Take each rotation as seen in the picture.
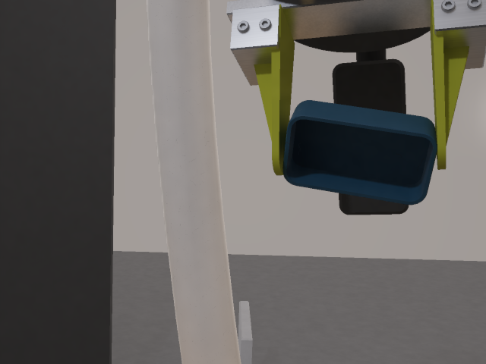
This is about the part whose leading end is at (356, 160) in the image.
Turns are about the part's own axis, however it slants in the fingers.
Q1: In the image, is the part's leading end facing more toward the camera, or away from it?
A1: toward
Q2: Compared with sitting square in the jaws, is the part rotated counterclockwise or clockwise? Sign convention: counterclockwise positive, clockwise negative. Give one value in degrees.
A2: -12.8
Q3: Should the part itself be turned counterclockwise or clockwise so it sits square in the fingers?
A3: counterclockwise
